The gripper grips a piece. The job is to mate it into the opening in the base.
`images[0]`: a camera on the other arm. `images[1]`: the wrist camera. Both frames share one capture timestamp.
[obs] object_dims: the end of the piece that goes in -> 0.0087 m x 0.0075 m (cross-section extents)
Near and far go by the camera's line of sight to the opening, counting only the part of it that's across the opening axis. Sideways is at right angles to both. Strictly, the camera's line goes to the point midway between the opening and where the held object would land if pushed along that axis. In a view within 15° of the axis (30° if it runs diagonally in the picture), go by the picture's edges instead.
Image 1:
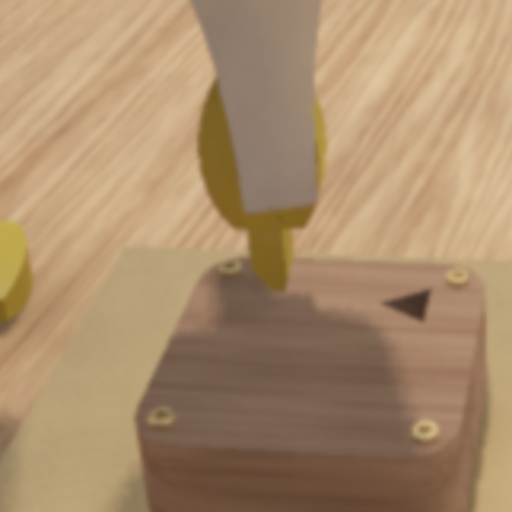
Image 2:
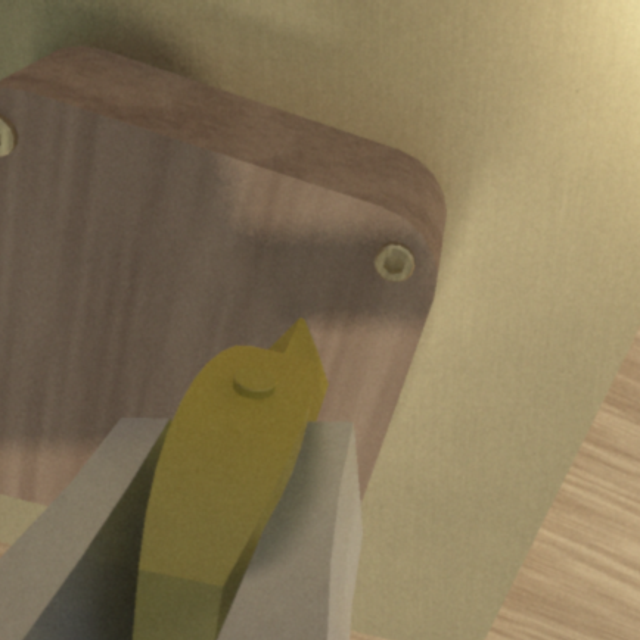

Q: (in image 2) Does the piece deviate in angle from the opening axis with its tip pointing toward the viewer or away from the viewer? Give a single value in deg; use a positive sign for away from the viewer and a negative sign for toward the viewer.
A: 0

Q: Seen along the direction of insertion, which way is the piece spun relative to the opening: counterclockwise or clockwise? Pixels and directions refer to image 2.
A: It's spun counterclockwise.

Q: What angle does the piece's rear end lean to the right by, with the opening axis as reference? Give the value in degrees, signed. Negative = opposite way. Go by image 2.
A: -1

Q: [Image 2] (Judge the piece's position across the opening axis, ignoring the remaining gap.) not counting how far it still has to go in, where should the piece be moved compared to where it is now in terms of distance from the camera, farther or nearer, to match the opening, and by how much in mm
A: farther, 24.6 mm

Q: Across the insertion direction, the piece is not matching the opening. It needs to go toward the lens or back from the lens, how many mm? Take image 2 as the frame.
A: Back from the lens, 24.6 mm.
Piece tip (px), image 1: (280, 287)
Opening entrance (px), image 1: (411, 304)
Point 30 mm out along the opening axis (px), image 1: (403, 164)
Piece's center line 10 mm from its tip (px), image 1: (274, 242)
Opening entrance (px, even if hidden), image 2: (257, 484)
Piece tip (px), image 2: (301, 337)
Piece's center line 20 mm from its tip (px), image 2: (259, 437)
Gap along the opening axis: 2.3 mm
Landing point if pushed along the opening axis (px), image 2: (305, 327)
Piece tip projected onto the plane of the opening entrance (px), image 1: (281, 297)
